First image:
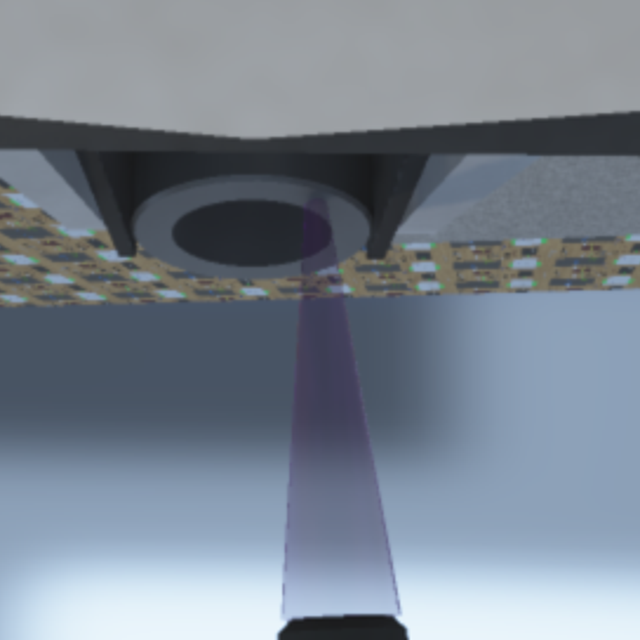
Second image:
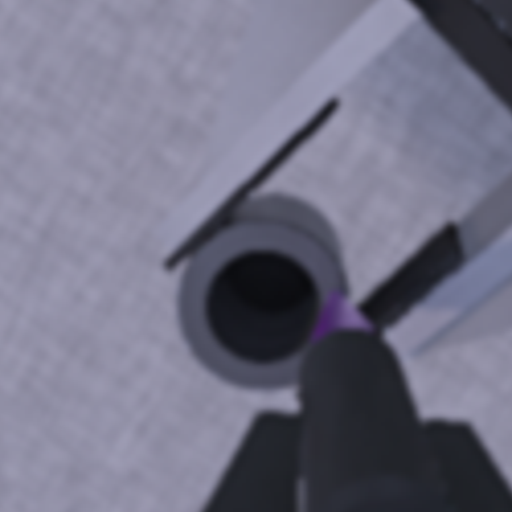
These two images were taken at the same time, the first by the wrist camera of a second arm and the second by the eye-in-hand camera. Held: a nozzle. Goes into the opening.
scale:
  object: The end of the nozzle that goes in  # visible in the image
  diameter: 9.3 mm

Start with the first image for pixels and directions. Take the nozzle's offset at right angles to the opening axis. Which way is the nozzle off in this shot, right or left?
It's off to the right.
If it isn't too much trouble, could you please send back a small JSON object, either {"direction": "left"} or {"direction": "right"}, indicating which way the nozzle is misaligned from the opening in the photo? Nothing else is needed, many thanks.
{"direction": "right"}
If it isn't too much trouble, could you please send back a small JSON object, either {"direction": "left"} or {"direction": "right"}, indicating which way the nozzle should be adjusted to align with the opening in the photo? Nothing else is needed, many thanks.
{"direction": "left"}
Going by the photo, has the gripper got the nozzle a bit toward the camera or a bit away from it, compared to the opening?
A bit toward the camera, 7.4 mm.
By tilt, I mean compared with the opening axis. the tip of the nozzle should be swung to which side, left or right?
right
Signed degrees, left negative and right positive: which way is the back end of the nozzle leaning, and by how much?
+2.4°
